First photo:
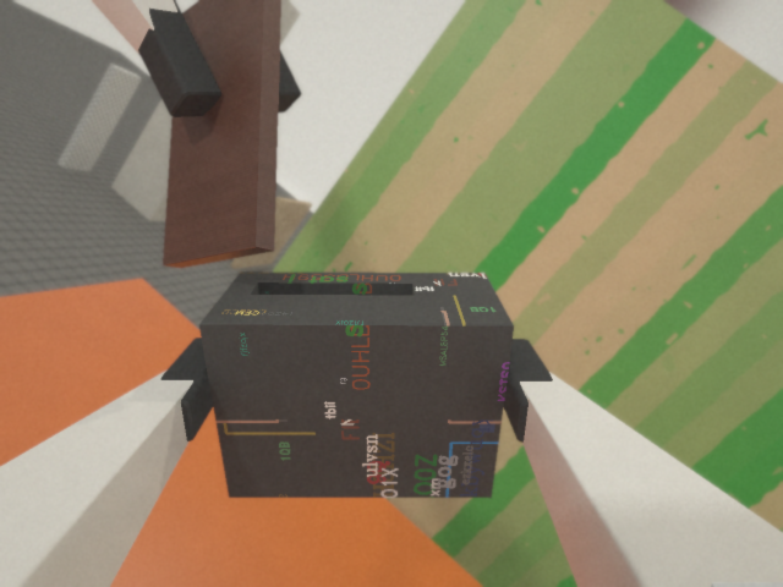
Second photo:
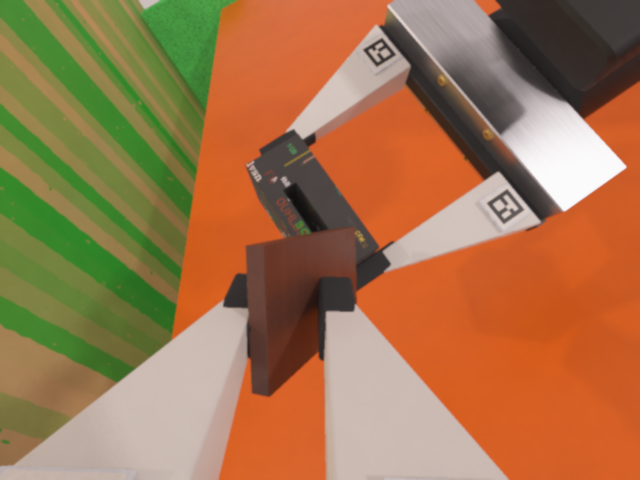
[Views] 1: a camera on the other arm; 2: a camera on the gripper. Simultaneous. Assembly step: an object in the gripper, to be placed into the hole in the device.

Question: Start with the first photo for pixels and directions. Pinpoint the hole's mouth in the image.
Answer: [333, 288]

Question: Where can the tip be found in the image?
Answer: [214, 259]

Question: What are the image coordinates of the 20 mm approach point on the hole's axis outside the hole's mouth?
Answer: [330, 205]

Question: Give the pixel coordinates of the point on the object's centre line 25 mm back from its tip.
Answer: [218, 156]

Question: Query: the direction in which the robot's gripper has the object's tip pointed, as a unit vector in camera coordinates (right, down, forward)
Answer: [0.01, 0.99, -0.13]

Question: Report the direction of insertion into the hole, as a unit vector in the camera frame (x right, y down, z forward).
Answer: [-0.01, 0.92, 0.39]

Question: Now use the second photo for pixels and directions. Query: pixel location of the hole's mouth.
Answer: [313, 220]

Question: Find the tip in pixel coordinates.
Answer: [350, 271]

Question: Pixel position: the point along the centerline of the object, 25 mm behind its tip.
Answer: [326, 284]

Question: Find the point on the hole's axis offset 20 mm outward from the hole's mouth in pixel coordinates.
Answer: [313, 206]

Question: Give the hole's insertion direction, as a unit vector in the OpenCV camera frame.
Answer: [-0.02, 0.24, 0.97]

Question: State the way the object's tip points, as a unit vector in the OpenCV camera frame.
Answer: [0.40, -0.08, 0.91]

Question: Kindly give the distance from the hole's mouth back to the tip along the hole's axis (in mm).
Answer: 7

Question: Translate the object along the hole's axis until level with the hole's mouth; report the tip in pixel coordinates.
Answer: [348, 273]

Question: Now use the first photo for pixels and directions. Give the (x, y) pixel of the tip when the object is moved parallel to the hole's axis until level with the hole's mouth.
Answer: [218, 287]

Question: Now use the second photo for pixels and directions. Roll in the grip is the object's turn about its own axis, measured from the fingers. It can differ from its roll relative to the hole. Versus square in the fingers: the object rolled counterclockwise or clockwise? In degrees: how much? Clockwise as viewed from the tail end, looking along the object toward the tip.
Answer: 4 degrees counterclockwise

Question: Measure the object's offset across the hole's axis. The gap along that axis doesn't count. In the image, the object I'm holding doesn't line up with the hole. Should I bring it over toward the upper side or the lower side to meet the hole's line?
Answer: upper

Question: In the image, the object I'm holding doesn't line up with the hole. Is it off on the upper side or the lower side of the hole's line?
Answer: lower

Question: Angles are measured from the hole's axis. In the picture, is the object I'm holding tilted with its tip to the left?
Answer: No

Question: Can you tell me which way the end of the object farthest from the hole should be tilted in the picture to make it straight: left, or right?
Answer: Right

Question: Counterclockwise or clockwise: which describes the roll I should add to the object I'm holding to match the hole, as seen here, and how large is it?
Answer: Counterclockwise, 36°.

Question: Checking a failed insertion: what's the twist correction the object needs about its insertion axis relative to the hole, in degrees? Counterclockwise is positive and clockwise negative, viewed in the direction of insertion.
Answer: 36°

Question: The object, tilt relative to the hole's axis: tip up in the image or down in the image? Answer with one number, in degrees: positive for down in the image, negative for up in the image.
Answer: -17

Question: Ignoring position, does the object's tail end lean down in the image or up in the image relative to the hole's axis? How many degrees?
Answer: 17 degrees down

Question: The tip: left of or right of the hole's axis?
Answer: right

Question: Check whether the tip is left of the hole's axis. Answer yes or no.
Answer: no

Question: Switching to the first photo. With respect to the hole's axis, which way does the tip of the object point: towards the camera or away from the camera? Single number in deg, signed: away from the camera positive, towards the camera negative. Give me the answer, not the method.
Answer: -30
